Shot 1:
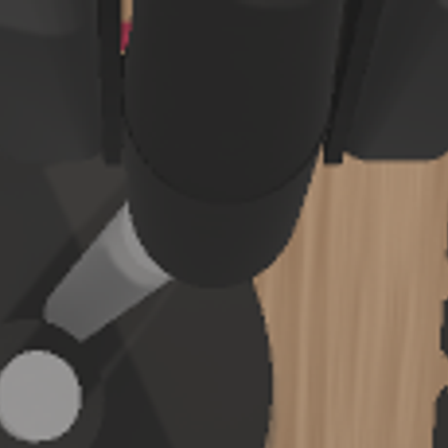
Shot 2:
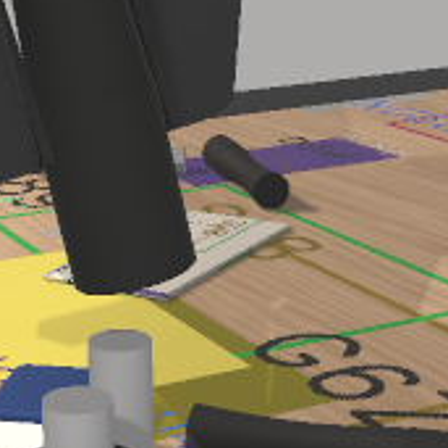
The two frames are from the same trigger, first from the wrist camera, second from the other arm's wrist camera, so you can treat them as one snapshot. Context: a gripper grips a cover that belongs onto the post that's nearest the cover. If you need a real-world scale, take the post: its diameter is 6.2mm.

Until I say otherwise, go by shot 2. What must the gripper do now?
Swing the cover's rear end 12° right and 3° closer to the camera, pivoting on its leading end. Shift the cover 1.7 mm left and 2.1 mm closer to the camera. Then guide it straight on.
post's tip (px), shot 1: (165, 226)
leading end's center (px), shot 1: (214, 195)
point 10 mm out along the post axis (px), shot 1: (192, 201)
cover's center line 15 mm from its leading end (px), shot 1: (225, 104)
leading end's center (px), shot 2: (136, 274)
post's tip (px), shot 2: (119, 340)
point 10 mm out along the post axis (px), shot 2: (117, 239)
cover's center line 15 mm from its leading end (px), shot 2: (98, 120)
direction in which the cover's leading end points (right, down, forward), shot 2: [0.24, 0.92, 0.30]
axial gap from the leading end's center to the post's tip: 5.8 mm
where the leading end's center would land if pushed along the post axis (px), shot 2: (137, 332)
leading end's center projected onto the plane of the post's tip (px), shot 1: (197, 210)

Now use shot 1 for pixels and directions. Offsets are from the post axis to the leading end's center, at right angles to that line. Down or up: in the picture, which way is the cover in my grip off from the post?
up

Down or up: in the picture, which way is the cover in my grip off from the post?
up
